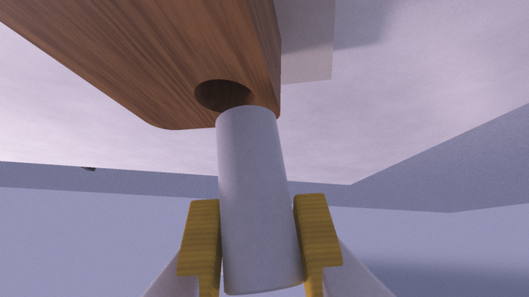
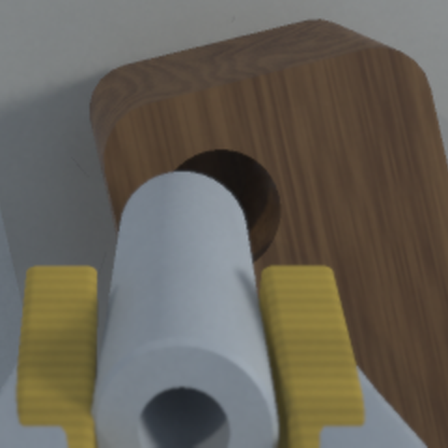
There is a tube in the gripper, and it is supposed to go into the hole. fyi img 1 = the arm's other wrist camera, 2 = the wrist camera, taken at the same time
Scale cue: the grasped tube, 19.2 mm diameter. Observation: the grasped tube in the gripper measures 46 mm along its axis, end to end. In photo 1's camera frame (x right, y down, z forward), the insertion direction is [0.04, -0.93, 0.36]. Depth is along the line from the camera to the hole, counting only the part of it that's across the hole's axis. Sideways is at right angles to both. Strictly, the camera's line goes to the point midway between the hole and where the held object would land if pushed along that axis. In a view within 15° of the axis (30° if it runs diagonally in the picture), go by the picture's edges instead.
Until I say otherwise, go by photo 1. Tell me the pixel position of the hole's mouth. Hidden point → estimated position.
(225, 98)
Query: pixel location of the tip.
(246, 123)
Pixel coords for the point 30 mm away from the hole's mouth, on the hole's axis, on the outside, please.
(215, 187)
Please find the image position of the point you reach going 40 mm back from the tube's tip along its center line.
(262, 260)
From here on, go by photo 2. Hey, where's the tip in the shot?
(183, 233)
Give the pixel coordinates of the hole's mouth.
(219, 212)
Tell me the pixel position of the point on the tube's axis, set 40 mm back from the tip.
(183, 395)
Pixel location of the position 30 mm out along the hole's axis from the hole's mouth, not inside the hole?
(267, 292)
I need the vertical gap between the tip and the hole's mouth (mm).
8.9 mm
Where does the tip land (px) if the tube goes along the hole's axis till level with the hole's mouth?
(173, 213)
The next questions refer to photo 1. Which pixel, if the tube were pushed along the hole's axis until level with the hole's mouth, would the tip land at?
(247, 99)
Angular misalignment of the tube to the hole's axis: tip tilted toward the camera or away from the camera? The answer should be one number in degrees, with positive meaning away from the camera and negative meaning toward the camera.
5.6
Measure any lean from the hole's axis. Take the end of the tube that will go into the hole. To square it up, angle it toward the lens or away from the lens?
Toward the lens
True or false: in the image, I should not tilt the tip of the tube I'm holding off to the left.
True
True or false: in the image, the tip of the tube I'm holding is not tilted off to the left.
False
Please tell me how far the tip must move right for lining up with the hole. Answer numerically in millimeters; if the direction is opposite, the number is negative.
-7.4
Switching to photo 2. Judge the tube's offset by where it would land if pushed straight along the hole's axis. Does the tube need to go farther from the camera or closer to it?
Farther from the camera, by 3.6 mm.
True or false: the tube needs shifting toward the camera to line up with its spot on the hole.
False
